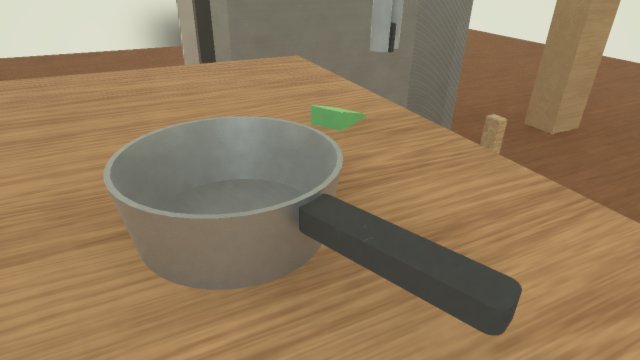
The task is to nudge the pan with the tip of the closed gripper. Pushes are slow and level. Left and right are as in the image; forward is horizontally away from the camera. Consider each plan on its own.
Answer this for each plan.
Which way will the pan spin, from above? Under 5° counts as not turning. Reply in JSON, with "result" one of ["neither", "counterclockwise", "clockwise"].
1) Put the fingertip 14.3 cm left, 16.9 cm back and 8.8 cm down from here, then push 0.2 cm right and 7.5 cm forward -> {"result": "clockwise"}
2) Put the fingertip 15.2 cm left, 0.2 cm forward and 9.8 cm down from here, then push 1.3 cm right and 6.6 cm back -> {"result": "counterclockwise"}
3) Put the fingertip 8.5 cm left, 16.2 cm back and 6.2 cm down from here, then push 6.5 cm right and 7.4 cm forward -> {"result": "counterclockwise"}
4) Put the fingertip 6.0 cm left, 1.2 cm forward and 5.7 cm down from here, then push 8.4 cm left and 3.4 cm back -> {"result": "counterclockwise"}
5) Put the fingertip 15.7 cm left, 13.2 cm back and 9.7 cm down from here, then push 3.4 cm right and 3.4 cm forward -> {"result": "neither"}
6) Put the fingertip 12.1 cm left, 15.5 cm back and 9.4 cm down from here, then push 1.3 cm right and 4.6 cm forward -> {"result": "neither"}
